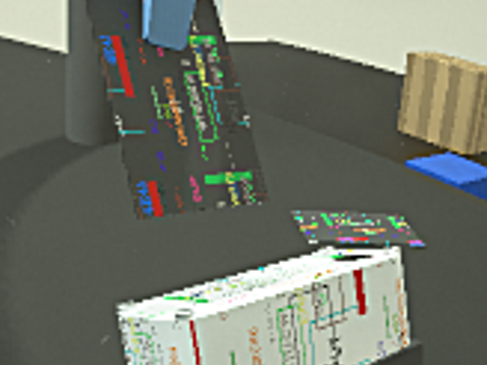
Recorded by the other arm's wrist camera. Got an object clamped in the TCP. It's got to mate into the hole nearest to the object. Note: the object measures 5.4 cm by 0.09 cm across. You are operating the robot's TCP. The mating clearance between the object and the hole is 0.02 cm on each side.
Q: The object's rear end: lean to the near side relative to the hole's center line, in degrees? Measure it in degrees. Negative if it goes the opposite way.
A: -10
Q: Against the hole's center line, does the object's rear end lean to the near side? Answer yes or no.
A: no
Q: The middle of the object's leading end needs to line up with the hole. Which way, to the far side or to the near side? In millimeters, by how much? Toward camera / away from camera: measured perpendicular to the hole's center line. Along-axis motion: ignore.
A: Unclear from this view: somewhere between 1.0 mm to the far side and 25.0 mm to the far side. I'd look again from closer, or from another side.
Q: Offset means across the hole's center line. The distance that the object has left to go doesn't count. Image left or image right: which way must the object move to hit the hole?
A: Image right
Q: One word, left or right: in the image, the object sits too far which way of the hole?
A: left
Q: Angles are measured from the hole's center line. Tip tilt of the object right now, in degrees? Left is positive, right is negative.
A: -3°
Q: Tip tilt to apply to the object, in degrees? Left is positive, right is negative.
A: +3°
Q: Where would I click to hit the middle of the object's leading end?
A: [207, 209]
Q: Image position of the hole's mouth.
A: [237, 292]
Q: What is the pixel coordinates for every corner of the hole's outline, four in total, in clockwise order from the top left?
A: [175, 310], [289, 276], [292, 276], [177, 310]
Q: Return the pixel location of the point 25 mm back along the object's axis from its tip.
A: [190, 138]
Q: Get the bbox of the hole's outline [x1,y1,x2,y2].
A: [175, 276, 292, 310]
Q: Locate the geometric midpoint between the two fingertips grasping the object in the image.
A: [157, 49]
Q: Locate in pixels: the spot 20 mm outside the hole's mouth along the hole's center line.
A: [227, 236]
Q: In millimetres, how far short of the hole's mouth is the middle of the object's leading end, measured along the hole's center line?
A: 30.7 mm
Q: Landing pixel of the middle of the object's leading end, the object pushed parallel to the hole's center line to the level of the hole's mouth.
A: [222, 298]
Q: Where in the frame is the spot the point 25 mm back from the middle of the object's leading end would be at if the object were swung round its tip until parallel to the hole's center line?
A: [193, 136]
